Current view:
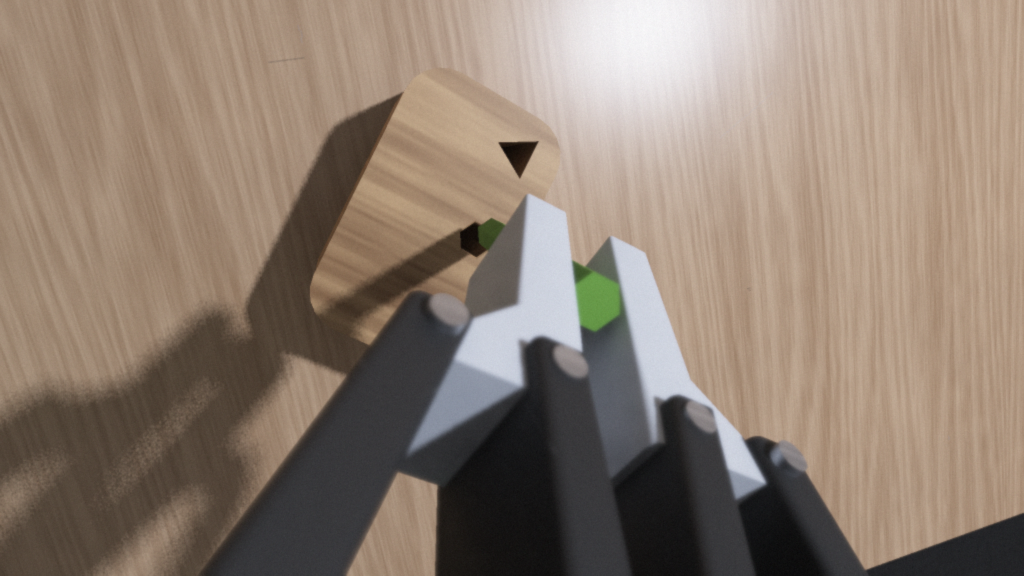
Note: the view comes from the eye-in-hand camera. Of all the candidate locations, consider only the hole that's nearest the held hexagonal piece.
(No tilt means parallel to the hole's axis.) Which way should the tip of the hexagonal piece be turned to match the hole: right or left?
Left
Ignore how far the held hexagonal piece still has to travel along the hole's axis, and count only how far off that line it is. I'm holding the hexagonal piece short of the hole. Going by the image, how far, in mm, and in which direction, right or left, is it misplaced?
2 mm, right
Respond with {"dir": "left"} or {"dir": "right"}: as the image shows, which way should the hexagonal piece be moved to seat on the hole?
{"dir": "left"}
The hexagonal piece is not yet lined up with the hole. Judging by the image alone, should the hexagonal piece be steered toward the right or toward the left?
Toward the left
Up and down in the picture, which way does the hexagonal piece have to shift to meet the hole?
Down
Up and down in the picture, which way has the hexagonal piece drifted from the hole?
Up
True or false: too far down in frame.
False
